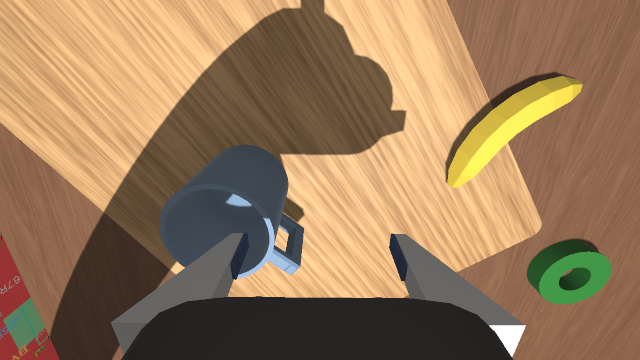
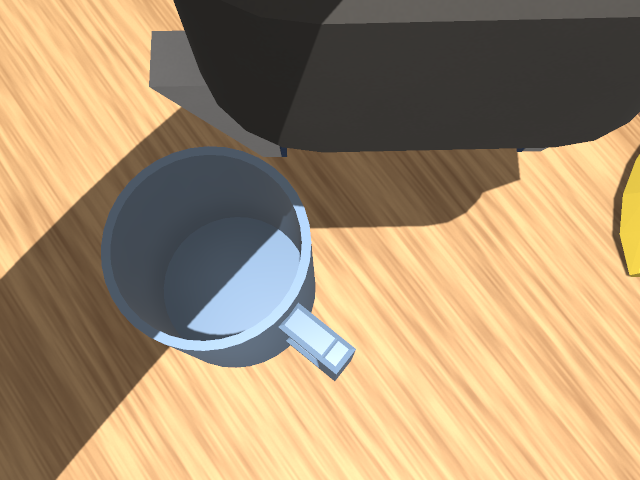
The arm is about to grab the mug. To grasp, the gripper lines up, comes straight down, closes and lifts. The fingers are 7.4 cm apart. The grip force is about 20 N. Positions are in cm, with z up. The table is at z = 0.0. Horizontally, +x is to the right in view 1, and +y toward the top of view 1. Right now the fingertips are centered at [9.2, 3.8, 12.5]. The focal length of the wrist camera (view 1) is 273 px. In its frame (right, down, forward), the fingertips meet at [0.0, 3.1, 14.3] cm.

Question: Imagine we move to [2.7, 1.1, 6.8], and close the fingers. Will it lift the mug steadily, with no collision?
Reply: No.
